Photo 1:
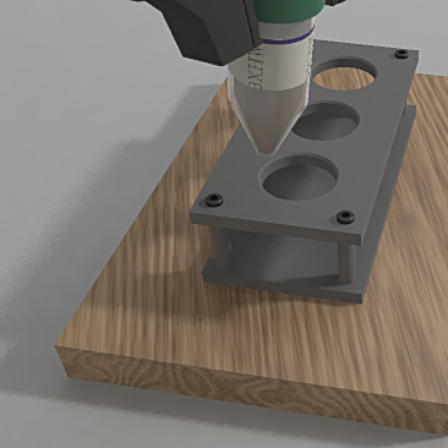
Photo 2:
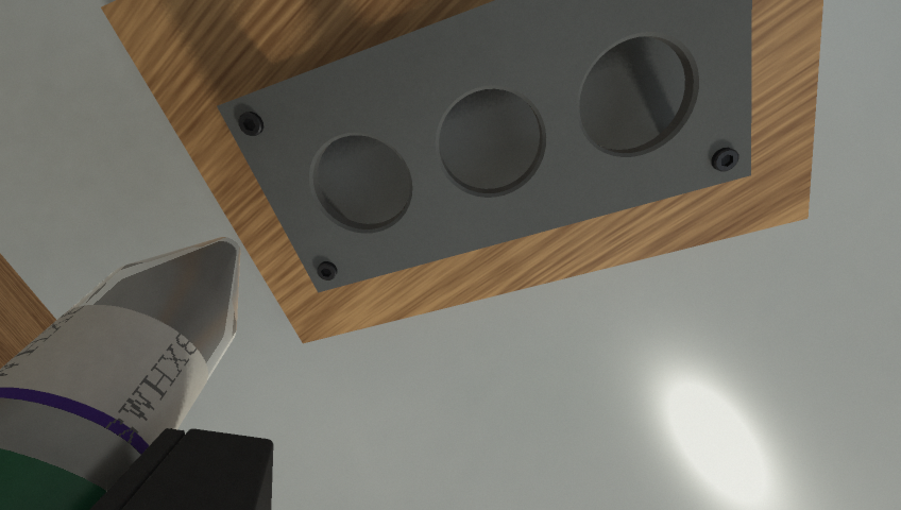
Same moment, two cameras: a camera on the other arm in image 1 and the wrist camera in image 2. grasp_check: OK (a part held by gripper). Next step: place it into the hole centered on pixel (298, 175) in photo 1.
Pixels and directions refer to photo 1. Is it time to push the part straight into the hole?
Not yet. Swing the part's back end 6.9 deg to the left and 5.7 deg further from the camera, pivoting on its tip. Shift the part 8.1 mm to the right and 19.1 mm further from the camera. Then slide it straight in.
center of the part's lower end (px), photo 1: [265, 151]
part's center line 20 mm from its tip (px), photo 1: [268, 85]
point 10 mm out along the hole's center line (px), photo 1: [296, 146]
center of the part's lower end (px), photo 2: [227, 247]
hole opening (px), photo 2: [360, 185]
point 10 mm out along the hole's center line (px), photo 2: [349, 200]
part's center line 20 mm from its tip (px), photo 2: [160, 327]
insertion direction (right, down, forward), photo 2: [0.04, -0.45, 0.89]
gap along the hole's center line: 22.3 mm
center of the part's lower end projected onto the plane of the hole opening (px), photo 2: [277, 205]
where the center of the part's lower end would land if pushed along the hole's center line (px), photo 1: [273, 219]
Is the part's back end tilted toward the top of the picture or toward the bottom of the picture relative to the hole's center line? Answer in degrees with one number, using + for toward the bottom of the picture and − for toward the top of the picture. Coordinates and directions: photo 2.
+8.9
